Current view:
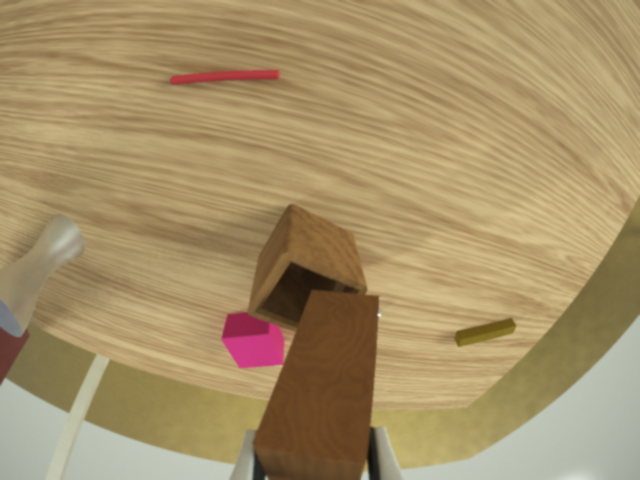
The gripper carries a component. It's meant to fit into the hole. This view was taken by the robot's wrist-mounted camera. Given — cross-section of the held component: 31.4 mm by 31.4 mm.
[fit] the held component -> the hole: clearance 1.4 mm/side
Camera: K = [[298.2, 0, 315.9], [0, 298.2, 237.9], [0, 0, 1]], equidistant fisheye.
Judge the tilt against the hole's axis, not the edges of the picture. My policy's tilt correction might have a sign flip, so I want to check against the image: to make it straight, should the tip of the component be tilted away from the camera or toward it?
The tip should be tilted toward the camera.

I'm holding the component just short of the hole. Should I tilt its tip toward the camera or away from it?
Toward the camera.

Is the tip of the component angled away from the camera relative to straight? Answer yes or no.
yes

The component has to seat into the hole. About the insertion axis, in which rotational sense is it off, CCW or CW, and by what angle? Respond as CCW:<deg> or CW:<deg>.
CCW:31.9

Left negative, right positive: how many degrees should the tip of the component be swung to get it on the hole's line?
-12.8°

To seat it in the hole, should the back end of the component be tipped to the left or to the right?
right

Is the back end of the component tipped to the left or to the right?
left

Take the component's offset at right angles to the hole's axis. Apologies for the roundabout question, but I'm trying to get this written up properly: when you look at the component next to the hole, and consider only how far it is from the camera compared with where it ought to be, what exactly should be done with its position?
Move it closer to the camera

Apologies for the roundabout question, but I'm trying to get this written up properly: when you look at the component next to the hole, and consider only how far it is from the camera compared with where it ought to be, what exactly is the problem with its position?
It's too far from the camera

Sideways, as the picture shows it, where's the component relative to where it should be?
Too far right

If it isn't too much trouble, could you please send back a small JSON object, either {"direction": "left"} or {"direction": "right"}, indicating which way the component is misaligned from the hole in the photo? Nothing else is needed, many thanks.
{"direction": "right"}

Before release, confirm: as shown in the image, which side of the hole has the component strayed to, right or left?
Right
